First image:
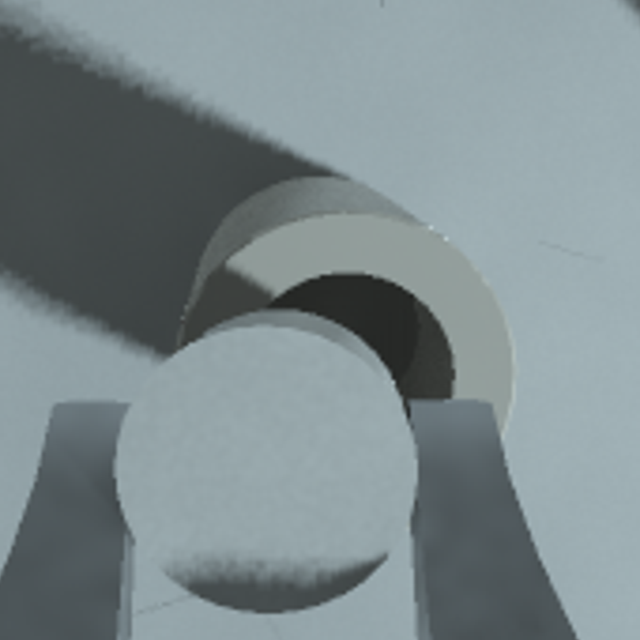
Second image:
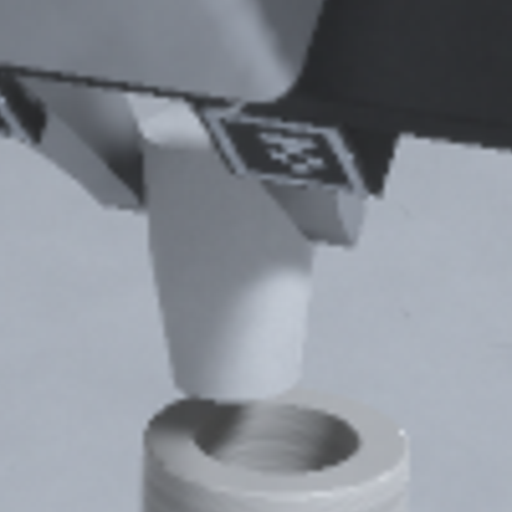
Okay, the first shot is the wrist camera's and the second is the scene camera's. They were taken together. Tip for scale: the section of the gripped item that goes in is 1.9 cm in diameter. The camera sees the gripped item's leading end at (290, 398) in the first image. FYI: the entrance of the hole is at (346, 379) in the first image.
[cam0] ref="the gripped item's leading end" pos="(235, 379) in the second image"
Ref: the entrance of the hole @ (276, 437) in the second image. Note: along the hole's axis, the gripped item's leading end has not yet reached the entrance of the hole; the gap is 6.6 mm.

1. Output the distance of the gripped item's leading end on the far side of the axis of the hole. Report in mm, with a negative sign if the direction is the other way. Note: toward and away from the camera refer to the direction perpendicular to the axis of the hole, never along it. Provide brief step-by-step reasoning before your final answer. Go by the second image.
Tip at (235, 379), hole at (276, 437)
Gap along the axis ≈ 6.6 mm
Pushed straight in, it lands at (233, 431)
Its miss has a component of 5.0 px away from the camera
Scale that way ≈ 3.53 px/mm
Offset = 5.0 / 3.53 = 1.4 mm
Final answer: +1.4
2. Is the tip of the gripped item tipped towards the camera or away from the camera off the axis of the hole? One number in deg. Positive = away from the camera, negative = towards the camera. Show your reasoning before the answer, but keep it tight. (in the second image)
If it were straight, the gripped item would be seen about 67° from end-on
It's seen about 70° from end-on
Its tail end leans 70 - 67 = 3° away from the camera, so its tip points towards the camera
Final answer: -3
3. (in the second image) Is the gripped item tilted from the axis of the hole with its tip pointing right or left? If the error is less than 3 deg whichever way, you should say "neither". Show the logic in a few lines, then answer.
Tip at (235, 379)
20 mm back along its center line: (230, 215)
If it were straight, that would be at (241, 218)
The difference has a component of 11.0 px left
At about 8.68 px/mm, that's 11.0 / 8.68 = 1.3 mm
Its tail end leans asin(1.3 / 20) = 4° that way, so its tip points right
Final answer: right
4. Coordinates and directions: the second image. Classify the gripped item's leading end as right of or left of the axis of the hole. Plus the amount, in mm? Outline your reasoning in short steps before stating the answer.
Tip at (235, 379), hole at (276, 437)
Gap along the axis ≈ 6.6 mm
Pushed straight in, it lands at (233, 431)
Its miss has a component of 42.5 px left
Scale that way ≈ 8.55 px/mm
Offset = 42.5 / 8.55 = 5.0 mm
Final answer: left, 5.0 mm
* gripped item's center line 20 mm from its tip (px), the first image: (275, 442)
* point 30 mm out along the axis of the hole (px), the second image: (285, 197)
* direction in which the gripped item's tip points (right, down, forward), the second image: [0.04, 0.97, 0.23]
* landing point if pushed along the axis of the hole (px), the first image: (288, 385)
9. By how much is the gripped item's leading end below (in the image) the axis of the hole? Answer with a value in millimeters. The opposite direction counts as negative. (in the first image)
+0.5
